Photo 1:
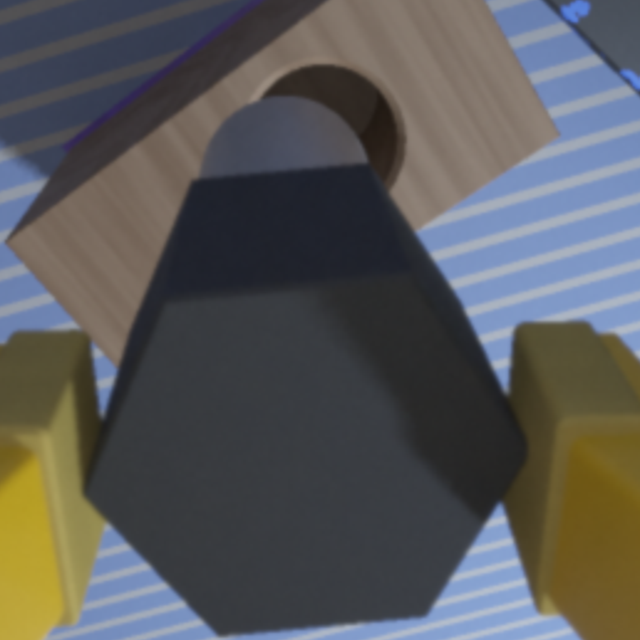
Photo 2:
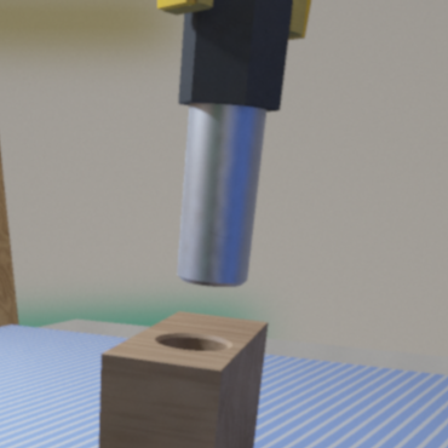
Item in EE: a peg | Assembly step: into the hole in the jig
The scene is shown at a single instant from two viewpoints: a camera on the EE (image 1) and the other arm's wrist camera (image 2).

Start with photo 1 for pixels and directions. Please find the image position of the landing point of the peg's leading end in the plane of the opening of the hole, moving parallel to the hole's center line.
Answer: (284, 146)

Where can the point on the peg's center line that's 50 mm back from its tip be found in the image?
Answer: (291, 267)

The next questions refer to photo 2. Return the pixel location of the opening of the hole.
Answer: (193, 341)

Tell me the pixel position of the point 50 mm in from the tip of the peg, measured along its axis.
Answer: (223, 157)

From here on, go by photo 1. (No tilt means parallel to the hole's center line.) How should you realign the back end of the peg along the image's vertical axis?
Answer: Tilt it down

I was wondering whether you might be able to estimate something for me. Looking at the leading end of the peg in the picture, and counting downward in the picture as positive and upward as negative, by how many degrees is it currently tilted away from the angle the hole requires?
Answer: +1.8°

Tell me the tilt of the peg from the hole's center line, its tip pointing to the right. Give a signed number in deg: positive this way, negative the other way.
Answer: -1.0

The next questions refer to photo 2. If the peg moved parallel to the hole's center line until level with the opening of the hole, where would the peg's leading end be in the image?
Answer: (206, 340)

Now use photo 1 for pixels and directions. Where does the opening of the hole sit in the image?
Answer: (322, 145)

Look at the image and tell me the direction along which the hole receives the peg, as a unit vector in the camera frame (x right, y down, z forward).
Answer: [-0.03, -0.51, 0.86]

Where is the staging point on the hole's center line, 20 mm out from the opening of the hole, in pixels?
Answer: (326, 170)

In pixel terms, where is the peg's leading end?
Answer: (284, 181)

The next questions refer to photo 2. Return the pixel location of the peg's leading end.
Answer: (211, 281)

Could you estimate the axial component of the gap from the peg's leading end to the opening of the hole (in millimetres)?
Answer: 26 mm

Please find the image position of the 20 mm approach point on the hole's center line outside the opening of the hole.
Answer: (197, 296)

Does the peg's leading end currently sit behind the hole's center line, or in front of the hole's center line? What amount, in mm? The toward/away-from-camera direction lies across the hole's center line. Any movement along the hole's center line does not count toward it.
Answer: behind, 5 mm

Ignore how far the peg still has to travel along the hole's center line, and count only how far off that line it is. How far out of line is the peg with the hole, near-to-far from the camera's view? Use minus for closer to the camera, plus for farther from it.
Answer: +5 mm
